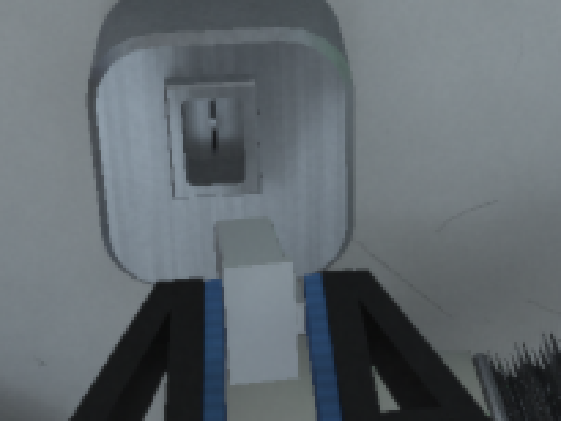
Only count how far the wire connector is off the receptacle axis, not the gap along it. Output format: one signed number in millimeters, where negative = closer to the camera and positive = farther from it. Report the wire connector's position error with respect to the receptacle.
9.4
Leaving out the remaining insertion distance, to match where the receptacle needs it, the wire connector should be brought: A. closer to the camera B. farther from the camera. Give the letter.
A
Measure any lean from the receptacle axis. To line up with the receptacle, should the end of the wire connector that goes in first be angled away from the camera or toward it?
toward
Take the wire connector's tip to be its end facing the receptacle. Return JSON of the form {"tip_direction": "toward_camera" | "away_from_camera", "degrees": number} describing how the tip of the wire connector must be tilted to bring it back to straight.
{"tip_direction": "toward_camera", "degrees": 13}
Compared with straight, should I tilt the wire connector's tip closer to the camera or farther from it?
Closer to the camera.
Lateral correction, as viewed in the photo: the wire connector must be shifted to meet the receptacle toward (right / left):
Left
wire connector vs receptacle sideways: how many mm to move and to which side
3.4 mm, left
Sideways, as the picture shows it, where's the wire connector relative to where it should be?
Too far right
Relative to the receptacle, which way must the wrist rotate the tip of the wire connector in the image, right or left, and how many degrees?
Right, 5 degrees
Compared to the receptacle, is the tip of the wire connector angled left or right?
Left.
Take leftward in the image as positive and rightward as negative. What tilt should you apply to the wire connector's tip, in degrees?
-5°
